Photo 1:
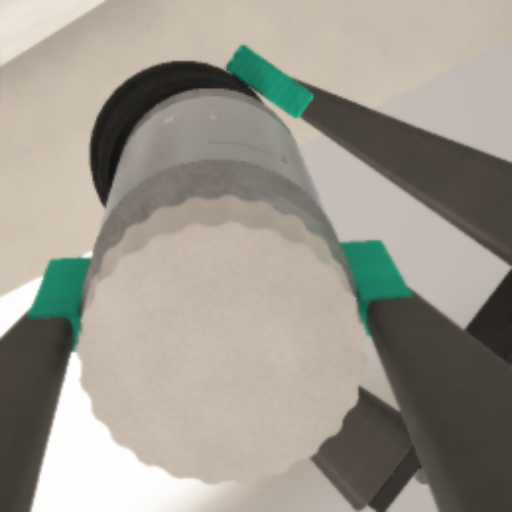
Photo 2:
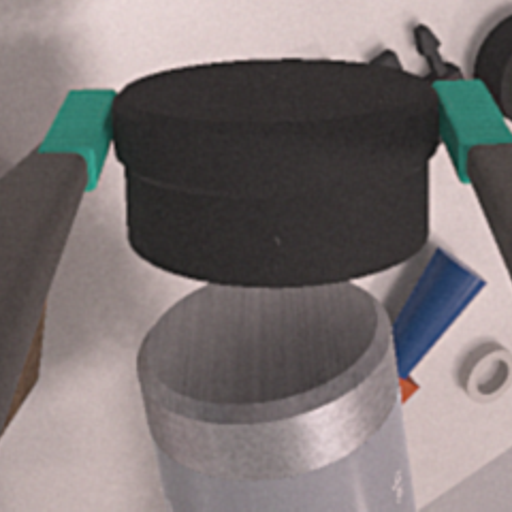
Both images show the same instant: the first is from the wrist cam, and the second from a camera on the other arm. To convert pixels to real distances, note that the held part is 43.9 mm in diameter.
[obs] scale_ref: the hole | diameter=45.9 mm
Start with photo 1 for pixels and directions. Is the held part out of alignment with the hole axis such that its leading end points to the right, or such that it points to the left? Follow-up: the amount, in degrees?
10° right

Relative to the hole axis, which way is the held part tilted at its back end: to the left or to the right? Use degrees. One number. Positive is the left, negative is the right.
10

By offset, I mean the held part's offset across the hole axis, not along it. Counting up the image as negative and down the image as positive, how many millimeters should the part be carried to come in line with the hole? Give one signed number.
+3.9 mm

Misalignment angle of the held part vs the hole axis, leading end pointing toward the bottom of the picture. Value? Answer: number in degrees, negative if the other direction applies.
-2

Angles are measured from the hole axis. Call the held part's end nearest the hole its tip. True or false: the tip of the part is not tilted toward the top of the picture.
False

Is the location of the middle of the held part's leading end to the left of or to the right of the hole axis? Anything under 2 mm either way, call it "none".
none

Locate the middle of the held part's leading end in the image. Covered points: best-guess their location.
(210, 176)

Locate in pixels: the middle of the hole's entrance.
(196, 173)

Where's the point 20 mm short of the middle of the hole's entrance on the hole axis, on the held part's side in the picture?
(211, 193)

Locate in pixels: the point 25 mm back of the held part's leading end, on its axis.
(212, 209)

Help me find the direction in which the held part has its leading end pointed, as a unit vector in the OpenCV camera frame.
[0.01, -0.29, 0.96]

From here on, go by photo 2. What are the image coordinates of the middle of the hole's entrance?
(277, 228)

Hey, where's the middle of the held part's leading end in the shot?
(261, 328)

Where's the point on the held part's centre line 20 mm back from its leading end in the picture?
(278, 428)

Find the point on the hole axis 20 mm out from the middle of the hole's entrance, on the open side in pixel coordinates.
(280, 342)

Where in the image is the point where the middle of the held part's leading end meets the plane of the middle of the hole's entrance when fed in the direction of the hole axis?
(258, 224)

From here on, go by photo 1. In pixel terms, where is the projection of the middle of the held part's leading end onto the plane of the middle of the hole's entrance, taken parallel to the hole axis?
(196, 158)

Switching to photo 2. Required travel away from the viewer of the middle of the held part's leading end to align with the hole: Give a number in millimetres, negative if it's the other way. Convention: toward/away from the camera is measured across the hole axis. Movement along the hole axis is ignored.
-2.2
